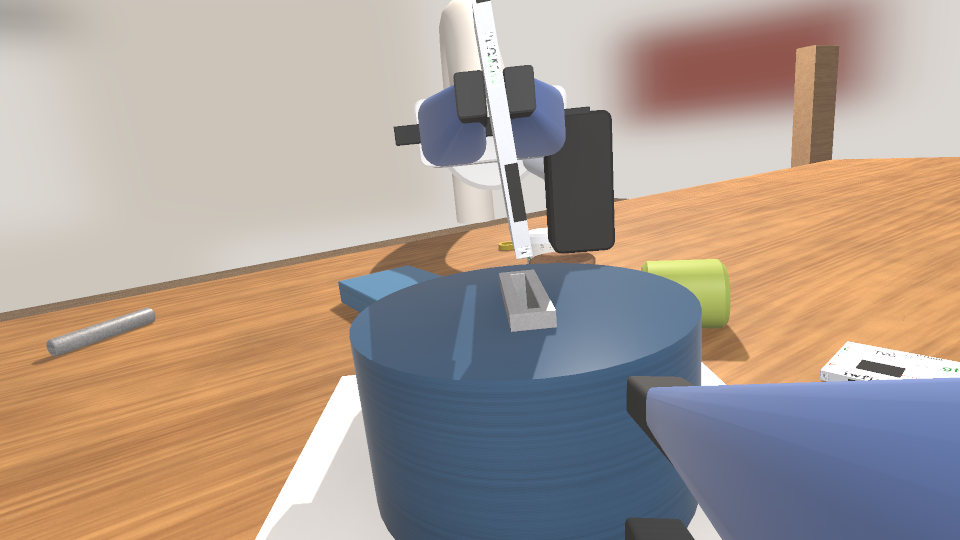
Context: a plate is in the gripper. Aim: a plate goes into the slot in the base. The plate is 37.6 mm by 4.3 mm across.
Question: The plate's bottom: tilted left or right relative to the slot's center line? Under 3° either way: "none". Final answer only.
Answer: Right
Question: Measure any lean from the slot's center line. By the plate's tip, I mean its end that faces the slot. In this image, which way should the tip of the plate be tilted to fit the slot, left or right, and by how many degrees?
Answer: Left, 5 degrees
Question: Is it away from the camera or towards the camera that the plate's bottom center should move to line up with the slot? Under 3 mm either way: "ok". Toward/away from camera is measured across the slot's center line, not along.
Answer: Away
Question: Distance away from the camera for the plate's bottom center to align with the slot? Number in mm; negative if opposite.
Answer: +4.0
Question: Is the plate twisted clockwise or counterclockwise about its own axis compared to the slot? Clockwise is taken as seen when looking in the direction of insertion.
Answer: Clockwise
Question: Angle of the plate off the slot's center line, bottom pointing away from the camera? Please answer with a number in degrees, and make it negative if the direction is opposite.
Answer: +1
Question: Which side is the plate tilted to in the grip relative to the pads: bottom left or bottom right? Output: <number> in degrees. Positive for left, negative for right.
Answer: -5
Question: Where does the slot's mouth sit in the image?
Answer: (523, 288)
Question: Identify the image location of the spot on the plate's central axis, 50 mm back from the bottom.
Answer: (489, 65)
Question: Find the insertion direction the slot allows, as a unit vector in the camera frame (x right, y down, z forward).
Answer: [0.10, 0.97, 0.24]
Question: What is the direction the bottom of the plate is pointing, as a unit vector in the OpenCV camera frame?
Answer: [0.18, 0.95, 0.25]
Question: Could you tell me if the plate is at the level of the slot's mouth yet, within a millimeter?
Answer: No
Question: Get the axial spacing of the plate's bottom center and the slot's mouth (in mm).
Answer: 15.2 mm
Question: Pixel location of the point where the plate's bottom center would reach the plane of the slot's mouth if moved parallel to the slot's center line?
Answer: (523, 292)
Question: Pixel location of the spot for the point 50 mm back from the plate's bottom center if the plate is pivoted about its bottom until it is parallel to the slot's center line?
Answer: (505, 63)
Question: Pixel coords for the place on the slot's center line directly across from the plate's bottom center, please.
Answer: (519, 240)
